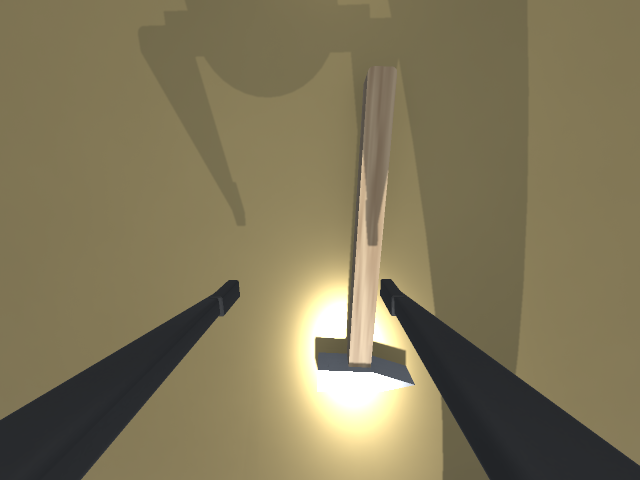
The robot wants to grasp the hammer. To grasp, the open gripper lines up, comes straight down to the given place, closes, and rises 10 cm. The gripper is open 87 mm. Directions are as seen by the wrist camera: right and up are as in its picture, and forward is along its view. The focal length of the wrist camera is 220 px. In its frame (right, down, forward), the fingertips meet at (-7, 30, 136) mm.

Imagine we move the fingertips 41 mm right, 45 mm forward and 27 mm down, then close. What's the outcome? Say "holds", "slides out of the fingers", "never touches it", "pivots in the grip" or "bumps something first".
holds

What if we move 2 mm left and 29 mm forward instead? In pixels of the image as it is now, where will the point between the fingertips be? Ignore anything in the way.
(308, 279)

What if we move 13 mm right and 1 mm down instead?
(329, 289)
